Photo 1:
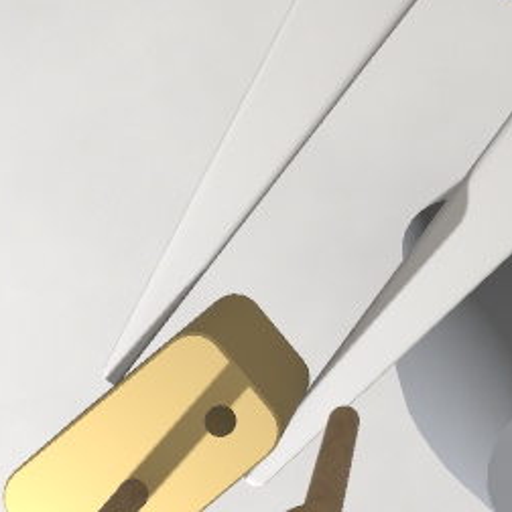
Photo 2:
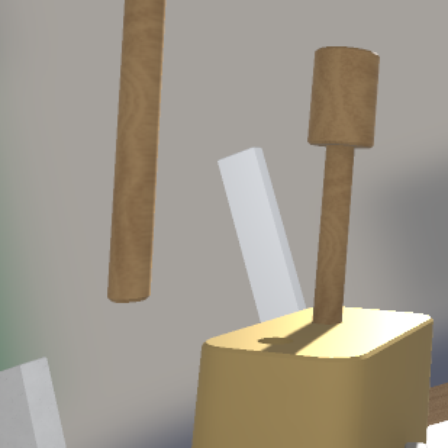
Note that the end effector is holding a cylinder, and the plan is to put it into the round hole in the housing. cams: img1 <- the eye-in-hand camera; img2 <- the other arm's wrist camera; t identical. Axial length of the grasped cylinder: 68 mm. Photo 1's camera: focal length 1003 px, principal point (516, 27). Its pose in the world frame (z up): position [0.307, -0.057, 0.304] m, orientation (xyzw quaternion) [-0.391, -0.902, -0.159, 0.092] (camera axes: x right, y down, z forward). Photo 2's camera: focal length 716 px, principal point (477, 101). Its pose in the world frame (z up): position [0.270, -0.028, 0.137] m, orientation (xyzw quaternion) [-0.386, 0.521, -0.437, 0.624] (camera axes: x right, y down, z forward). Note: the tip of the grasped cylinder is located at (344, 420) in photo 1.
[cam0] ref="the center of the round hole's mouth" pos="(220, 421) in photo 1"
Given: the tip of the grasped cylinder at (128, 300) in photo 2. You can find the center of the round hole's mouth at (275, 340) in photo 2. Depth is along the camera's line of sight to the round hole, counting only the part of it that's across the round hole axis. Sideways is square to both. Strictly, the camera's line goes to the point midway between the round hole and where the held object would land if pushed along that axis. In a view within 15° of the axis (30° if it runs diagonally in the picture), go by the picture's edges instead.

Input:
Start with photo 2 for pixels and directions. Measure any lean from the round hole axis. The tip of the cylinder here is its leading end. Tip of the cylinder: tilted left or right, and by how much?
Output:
Right by 3°
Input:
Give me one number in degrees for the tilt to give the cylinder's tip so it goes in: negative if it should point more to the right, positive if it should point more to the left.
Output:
+3°
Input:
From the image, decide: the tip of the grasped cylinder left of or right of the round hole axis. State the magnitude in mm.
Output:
22.0 mm left
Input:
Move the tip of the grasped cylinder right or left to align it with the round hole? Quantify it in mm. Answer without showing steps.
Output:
22.0 mm right
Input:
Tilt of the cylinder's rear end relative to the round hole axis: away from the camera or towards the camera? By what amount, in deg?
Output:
1° towards
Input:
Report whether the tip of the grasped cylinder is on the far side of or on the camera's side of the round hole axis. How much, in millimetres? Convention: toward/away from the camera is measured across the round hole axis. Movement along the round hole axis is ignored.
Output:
10.3 mm to the camera's side
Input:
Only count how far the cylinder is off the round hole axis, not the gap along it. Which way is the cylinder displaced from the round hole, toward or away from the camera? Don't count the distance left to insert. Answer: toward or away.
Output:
toward
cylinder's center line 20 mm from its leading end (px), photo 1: (333, 465)
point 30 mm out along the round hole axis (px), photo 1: (169, 489)
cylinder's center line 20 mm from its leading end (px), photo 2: (136, 161)
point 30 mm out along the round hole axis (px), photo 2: (291, 160)
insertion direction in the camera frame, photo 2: [-0.05, 0.99, -0.14]
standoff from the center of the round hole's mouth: 8.0 mm
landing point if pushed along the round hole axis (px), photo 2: (122, 357)
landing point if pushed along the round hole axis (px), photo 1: (350, 405)
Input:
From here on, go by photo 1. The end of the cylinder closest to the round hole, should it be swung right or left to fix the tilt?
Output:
It should be swung right.
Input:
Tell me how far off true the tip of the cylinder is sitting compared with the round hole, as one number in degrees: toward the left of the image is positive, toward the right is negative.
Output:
3°
